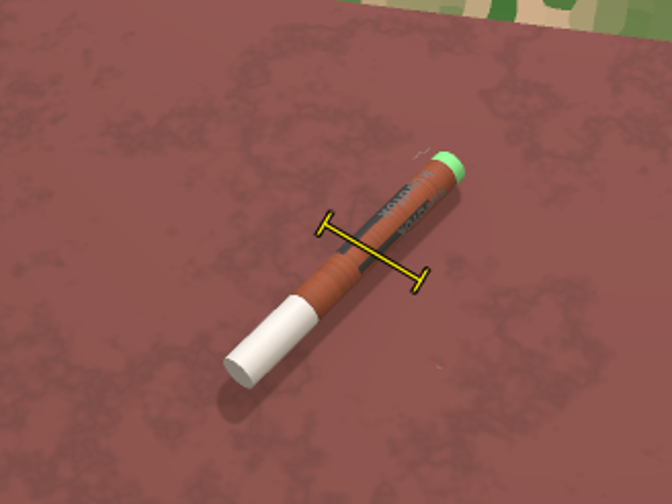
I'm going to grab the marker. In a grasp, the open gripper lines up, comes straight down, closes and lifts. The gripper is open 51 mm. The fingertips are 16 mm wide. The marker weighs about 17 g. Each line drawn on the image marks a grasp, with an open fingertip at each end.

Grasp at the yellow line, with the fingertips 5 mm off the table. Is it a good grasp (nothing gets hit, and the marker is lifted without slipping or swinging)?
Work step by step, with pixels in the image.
Open fingertips: [324, 223] and [420, 280]
Way in: clear.
The fingers overlap it by 11 mm from their tips.
Width at the pads: 16 mm
Once gripped, the pads press on it head-on.
Weight: about 17 g
Center of mass: [349, 264], 13 mm horizontally from the middle of where it's gripped
The pads can hold that.
Answer: Yes
